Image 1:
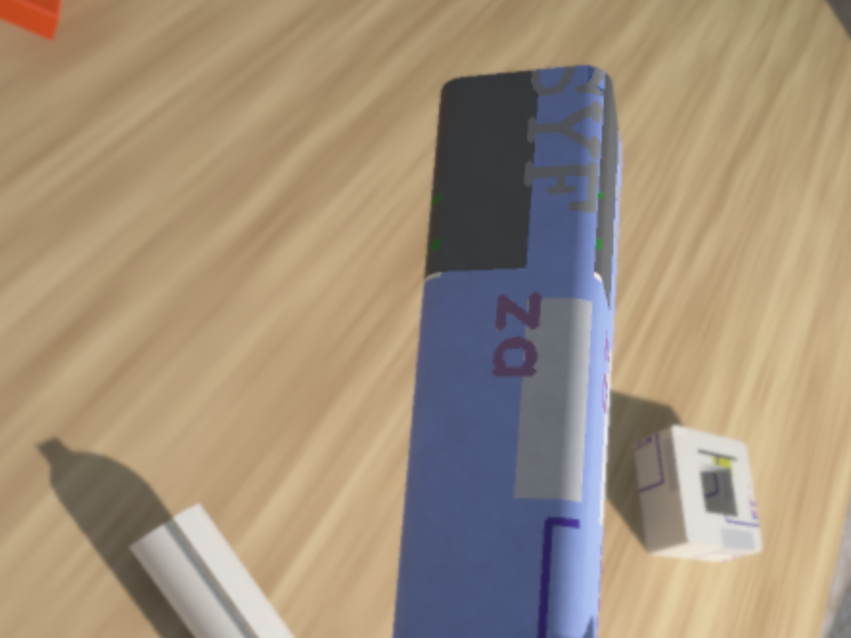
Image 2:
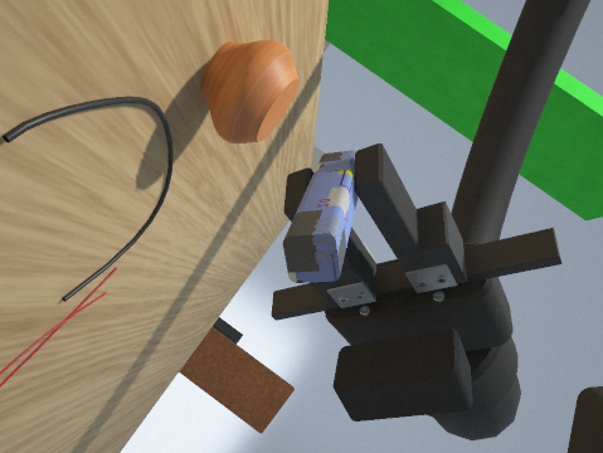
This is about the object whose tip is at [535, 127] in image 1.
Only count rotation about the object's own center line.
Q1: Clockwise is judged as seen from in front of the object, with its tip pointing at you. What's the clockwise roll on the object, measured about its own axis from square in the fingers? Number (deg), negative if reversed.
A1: 14

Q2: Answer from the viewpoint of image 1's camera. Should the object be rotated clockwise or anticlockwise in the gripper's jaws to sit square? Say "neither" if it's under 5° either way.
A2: Clockwise
